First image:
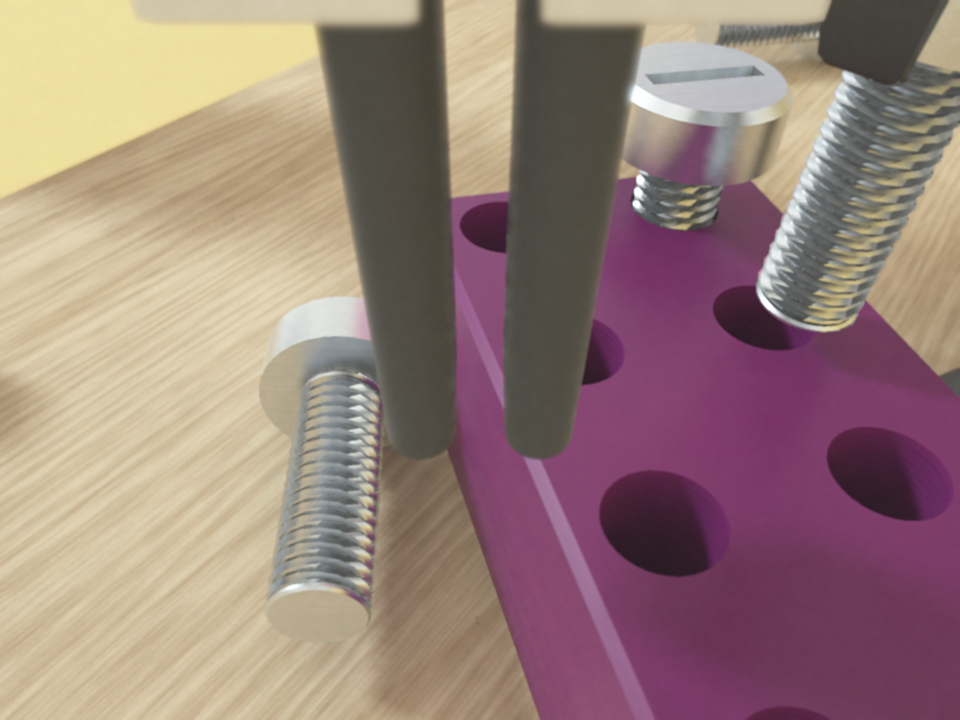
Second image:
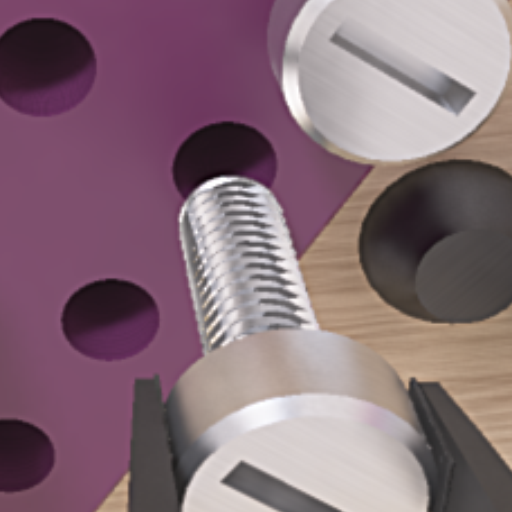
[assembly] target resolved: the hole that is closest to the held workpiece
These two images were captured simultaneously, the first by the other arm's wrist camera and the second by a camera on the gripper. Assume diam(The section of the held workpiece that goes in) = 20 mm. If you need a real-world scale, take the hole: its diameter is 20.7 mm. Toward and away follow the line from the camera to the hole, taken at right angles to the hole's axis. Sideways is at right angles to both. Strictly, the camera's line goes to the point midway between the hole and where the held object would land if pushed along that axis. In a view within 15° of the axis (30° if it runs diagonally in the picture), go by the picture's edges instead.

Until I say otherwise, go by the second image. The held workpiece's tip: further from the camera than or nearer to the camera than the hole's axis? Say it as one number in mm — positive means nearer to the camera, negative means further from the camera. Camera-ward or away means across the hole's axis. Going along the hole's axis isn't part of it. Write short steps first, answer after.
The second image: leading end at (228, 216), hole at (224, 168)
The first image: leading end at (804, 300), hole at (764, 316)
Let g be the gap along the axis, d the offset away from the second image's camera, and s the offset to the right in the second image
s ≈ -1.9 mm
In the second image it looks 9.1 mm out along the axis: 0.5 g + 0.87 d + 0.01 s = 9.1
In the first image it looks 5.1 mm out along the axis: 0.81 g + 0.59 s = 5.1
Solving: g = 7.7 mm, d = 6.1 mm
Final answer: -6.1

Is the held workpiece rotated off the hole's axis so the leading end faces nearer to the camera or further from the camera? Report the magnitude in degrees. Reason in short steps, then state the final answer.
If it were straight, the held workpiece would be seen about 32° from end-on
It's seen about 35° from end-on
Its back end leans 35 - 32 = 3° further from the camera, so its leading end points nearer to the camera
Final answer: nearer, 3 deg

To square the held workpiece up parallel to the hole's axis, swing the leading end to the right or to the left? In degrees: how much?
left, 1 deg
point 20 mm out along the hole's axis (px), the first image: (792, 234)
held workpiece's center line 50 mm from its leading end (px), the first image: (920, 55)
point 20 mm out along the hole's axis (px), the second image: (240, 221)
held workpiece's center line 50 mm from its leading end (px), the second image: (276, 398)
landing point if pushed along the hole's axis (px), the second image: (223, 196)
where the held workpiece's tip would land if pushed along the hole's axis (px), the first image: (792, 331)

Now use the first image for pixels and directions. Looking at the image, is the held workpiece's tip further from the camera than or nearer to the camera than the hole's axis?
nearer

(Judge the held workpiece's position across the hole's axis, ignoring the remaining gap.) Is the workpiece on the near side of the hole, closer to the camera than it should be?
Yes
